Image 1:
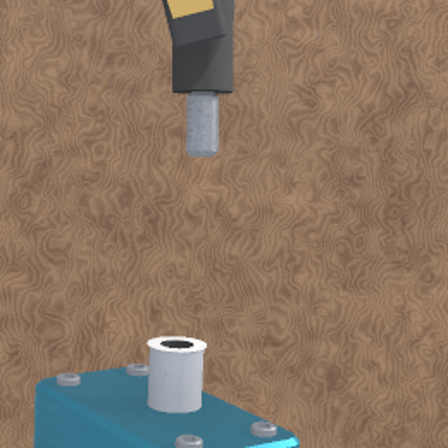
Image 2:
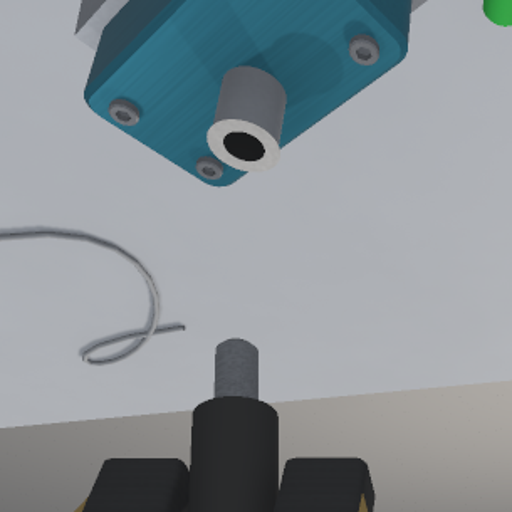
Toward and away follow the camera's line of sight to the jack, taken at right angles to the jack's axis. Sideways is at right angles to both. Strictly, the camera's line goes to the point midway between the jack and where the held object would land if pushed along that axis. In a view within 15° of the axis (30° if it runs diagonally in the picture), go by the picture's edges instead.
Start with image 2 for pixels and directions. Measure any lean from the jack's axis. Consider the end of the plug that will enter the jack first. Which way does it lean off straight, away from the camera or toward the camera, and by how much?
Away from the camera, 6°

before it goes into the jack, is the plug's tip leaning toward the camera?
no

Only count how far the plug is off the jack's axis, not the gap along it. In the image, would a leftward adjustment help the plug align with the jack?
Yes

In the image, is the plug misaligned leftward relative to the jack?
No

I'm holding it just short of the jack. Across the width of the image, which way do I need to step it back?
To the left.

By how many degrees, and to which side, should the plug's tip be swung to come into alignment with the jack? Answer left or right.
7 degrees, right

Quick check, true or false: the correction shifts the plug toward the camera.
True
